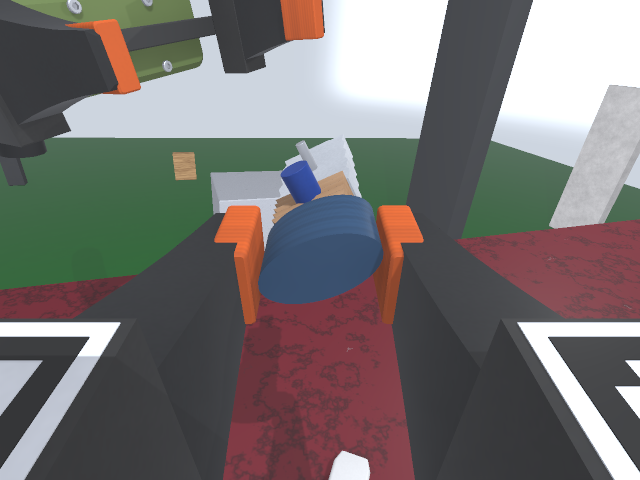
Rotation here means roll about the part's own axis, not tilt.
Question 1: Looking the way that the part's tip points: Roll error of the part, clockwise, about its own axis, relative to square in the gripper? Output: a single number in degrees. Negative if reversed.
-25.3
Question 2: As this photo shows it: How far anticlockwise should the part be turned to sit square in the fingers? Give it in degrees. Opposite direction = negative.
-25.3
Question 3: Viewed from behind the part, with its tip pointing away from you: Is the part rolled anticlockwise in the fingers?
Yes
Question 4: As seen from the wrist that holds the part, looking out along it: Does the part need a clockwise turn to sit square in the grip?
Yes
